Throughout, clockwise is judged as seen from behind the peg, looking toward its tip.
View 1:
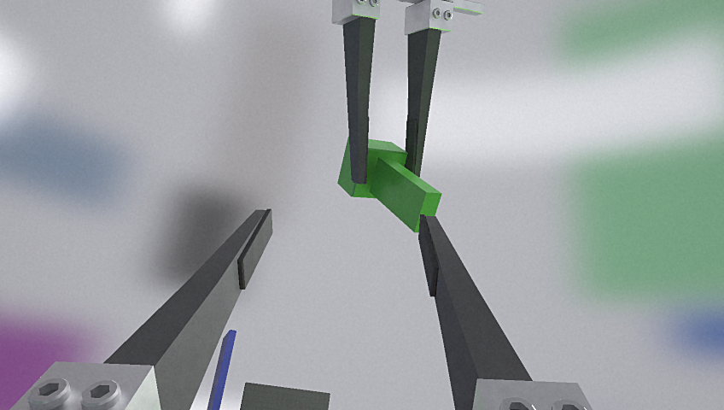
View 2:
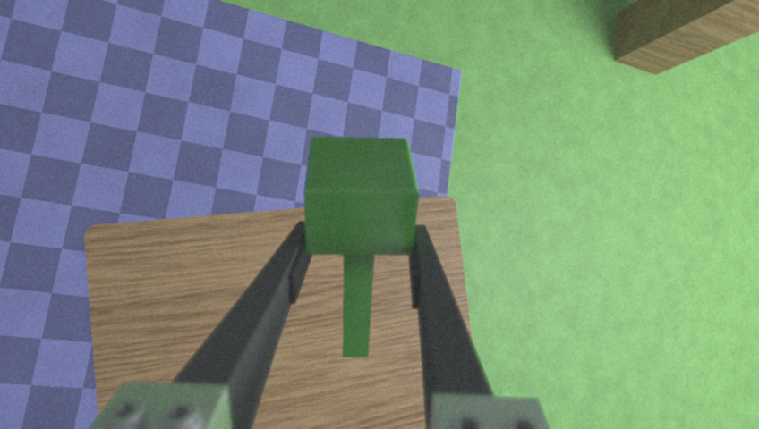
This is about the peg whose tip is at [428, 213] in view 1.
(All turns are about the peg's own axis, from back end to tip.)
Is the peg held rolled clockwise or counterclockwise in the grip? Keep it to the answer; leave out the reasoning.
counterclockwise
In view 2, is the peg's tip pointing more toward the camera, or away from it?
away
